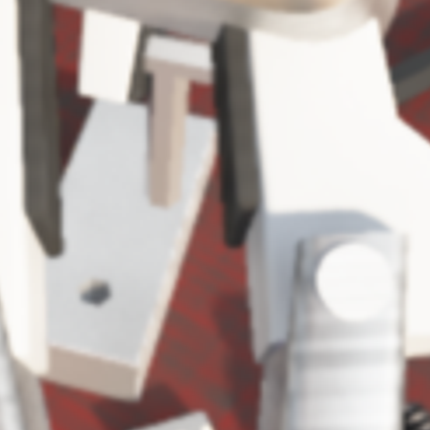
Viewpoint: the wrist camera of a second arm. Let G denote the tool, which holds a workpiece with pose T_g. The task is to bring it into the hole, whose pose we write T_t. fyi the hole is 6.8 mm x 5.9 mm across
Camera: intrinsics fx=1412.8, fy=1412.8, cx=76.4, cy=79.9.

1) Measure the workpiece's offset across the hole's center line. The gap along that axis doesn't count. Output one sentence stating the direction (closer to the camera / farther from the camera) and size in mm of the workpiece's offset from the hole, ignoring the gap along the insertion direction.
The workpiece is 4.9 mm closer to the camera.

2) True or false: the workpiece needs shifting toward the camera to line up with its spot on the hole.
False

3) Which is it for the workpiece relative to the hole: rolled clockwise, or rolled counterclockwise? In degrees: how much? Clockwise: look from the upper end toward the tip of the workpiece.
Unclear from this view: somewhere between 22° clockwise and 8° counterclockwise. I'd look again from closer, or from another side.

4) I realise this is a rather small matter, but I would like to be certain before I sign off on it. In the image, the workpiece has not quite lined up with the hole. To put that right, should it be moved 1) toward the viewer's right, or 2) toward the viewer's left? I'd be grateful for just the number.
2

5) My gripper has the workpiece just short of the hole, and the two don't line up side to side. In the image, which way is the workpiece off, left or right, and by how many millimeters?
Right, 11.6 mm

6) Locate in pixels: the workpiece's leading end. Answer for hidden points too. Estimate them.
[162, 196]

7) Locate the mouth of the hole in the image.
[95, 291]

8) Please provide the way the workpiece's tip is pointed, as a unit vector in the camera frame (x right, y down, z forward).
[0.01, 0.71, 0.70]

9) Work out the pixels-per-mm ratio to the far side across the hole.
4.3

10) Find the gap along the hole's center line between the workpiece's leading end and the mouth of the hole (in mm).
33.3

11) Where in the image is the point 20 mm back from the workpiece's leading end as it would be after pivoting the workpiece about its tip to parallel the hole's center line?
[166, 113]

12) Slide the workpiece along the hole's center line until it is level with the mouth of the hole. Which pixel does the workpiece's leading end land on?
[157, 315]
